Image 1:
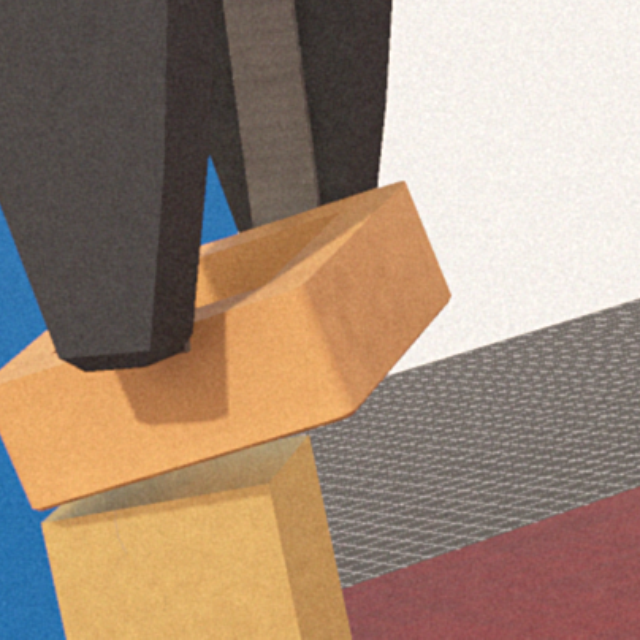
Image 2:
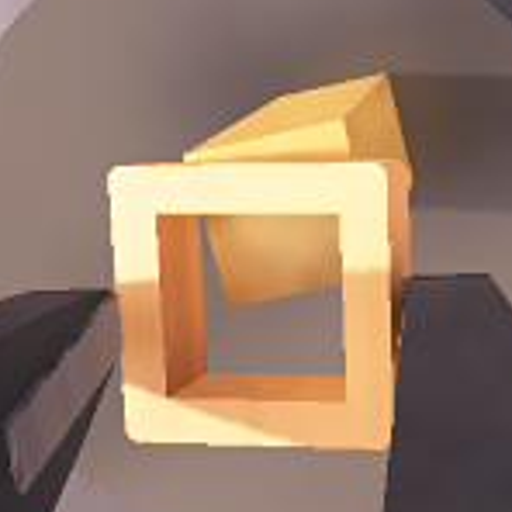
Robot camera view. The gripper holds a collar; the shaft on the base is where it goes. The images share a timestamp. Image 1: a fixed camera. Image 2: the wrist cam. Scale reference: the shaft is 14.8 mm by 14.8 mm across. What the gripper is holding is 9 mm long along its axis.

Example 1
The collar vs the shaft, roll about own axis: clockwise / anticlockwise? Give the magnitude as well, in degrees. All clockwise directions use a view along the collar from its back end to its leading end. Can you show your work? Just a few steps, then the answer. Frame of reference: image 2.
Across its leading end, its midline runs from (279, 160) to (290, 415)
Matched to the shaft, that would run from (255, 163) to (313, 413)
So it's rolled about 11° clockwise
Final answer: 11° clockwise
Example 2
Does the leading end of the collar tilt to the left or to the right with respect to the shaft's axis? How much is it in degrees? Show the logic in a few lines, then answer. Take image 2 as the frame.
Leading end at (285, 290)
10 mm back along its center line: (244, 311)
If it were straight, that would be at (261, 328)
The difference has a component of 16.8 px to the left
At about 12.54 px/mm, that's 16.8 / 12.54 = 1.3 mm
Its back end leans asin(1.3 / 10) = 7° that way, so its leading end points to the right
Final answer: 7° right
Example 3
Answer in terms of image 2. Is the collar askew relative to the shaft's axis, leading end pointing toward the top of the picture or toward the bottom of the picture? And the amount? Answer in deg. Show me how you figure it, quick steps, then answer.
Leading end at (285, 290)
10 mm back along its center line: (244, 311)
If it were straight, that would be at (261, 328)
The difference has a component of 16.7 px toward the top of the picture
At about 11.92 px/mm, that's 16.7 / 11.92 = 1.4 mm
Its back end leans asin(1.4 / 10) = 8° that way, so its leading end points toward the bottom of the picture
Final answer: 8° down
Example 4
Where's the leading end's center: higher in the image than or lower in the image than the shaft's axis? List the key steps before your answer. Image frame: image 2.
Leading end at (285, 290), shaft at (284, 216)
Gap along the axis ≈ 4.1 mm
Pushed straight on, it lands at (293, 277)
Its miss has a component of 60.9 px toward the bottom of the picture
Scale that way ≈ 10.47 px/mm
Offset = 60.9 / 10.47 = 5.8 mm
Final answer: Lower
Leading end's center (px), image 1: (249, 402)
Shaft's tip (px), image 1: (179, 477)
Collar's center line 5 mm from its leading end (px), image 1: (220, 332)
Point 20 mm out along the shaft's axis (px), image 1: (114, 176)
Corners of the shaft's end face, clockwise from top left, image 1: (41, 523), (96, 471), (309, 434), (268, 483)
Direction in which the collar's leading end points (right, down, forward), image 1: [0.37, 0.91, 0.18]
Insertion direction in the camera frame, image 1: [0.20, 0.98, 0.10]
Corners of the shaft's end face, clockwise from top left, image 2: (183, 155), (342, 119), (382, 275), (230, 307)
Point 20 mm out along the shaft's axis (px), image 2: (232, 280)
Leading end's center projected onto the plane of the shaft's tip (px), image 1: (263, 464)
